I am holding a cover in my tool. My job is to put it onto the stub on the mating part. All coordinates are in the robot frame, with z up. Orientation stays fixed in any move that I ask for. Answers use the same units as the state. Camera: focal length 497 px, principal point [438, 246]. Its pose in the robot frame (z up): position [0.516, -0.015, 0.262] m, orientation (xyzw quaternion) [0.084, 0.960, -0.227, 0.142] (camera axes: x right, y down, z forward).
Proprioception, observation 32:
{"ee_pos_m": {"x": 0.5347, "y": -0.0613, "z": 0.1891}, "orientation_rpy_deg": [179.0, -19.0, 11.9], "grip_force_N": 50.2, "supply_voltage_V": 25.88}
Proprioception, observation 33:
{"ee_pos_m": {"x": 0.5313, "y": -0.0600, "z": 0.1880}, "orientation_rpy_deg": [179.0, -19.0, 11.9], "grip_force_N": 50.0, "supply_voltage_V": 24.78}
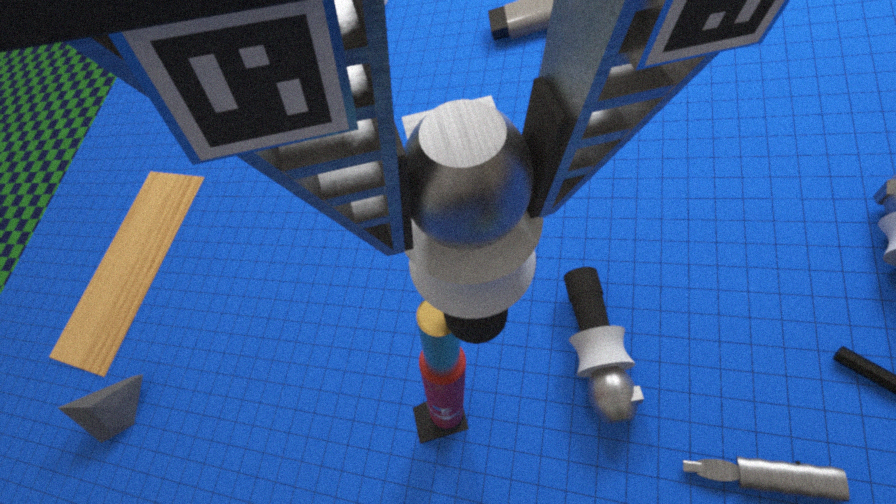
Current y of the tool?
-0.0600 m
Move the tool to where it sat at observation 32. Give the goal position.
{"x": 0.5347, "y": -0.0613, "z": 0.1891}
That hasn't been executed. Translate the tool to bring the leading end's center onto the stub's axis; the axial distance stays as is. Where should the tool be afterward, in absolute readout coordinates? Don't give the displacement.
{"x": 0.5410, "y": -0.0615, "z": 0.1908}
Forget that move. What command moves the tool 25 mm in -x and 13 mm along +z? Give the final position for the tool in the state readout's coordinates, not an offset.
{"x": 0.5063, "y": -0.0600, "z": 0.2010}
